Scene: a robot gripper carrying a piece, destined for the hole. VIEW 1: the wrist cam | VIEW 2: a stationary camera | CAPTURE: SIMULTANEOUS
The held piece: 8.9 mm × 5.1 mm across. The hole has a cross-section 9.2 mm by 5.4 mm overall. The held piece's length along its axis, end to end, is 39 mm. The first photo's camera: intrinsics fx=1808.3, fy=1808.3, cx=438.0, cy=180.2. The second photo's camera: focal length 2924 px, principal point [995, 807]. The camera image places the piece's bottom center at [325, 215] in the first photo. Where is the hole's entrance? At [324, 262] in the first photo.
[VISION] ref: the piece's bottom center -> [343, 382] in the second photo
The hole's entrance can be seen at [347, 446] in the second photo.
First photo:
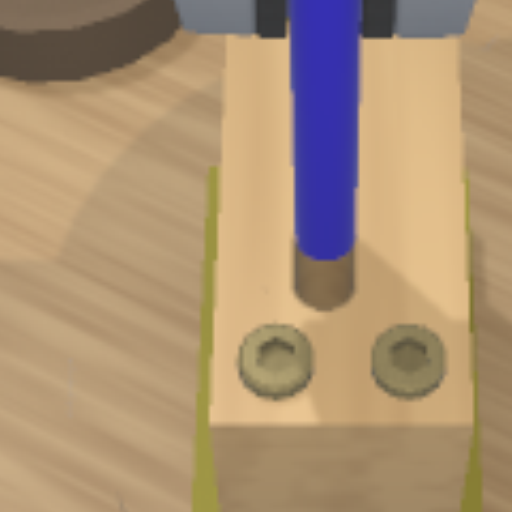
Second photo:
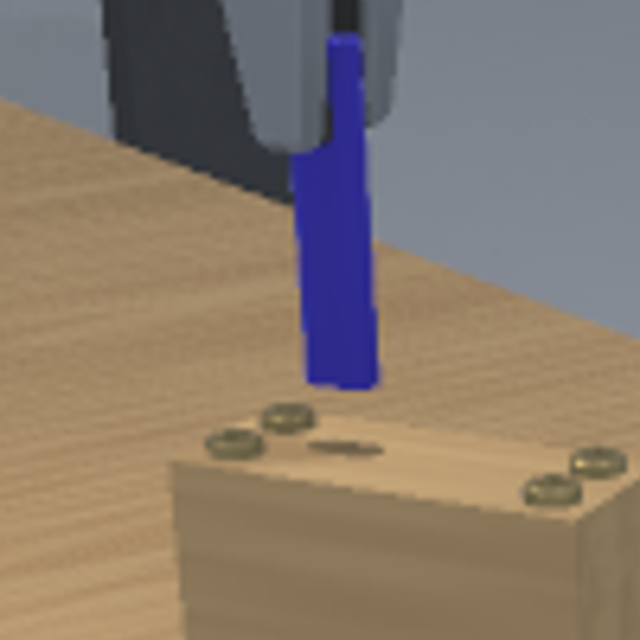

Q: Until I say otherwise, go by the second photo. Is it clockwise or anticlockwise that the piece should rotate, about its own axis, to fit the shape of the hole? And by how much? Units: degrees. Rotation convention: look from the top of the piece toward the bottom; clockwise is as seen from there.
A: 0°

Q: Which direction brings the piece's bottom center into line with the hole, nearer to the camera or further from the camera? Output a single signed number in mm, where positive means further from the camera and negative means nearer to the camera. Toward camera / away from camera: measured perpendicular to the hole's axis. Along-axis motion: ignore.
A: 0.1
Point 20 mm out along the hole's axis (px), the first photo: [325, 135]
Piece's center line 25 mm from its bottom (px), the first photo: [325, 37]
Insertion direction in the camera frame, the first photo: [-0.06, 0.54, 0.84]
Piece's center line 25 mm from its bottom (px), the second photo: [329, 165]
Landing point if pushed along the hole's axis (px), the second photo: [347, 447]
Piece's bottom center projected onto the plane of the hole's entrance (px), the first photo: [325, 262]
